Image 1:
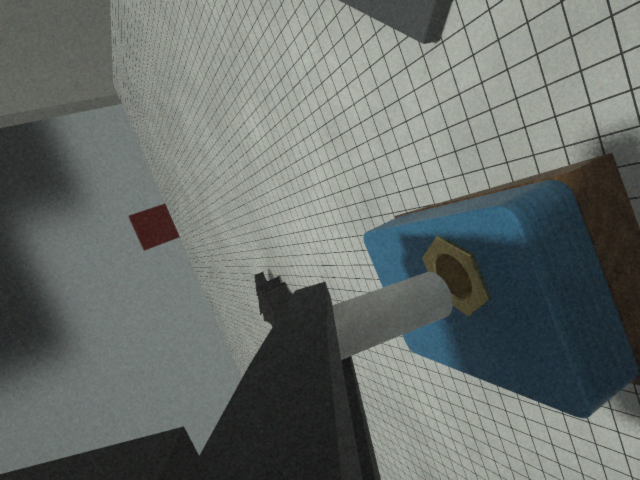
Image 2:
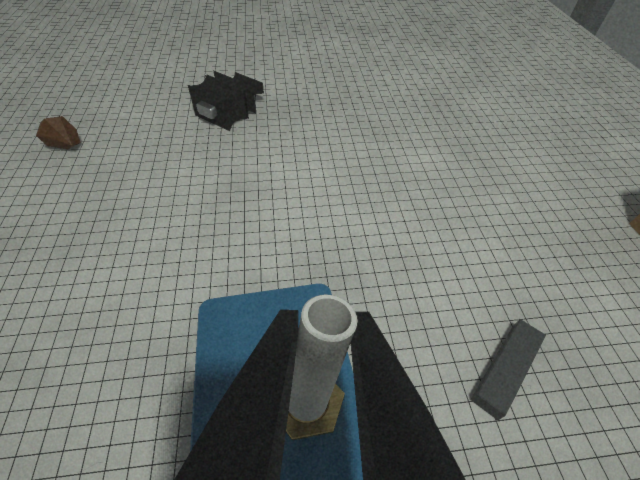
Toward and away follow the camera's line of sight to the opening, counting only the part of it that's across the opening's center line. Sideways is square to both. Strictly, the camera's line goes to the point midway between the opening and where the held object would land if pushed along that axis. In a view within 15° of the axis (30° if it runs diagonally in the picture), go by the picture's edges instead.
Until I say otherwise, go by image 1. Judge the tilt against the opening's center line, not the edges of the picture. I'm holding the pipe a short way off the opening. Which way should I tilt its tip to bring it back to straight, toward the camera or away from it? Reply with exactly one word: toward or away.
toward
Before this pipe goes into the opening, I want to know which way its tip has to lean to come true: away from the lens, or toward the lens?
Toward the lens
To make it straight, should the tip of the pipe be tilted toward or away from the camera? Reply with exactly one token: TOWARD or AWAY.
TOWARD
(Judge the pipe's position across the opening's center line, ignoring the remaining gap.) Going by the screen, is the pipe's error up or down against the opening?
The error is down on the screen.
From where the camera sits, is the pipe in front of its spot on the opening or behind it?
in front
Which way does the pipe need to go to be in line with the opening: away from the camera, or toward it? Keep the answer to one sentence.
It needs to go away from the camera.
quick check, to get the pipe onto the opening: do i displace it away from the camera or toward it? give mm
away from the camera, 5.0 mm
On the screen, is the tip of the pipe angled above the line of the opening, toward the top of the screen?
No
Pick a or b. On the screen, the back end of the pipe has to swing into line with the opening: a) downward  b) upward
a
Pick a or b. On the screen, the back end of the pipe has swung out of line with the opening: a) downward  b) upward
b
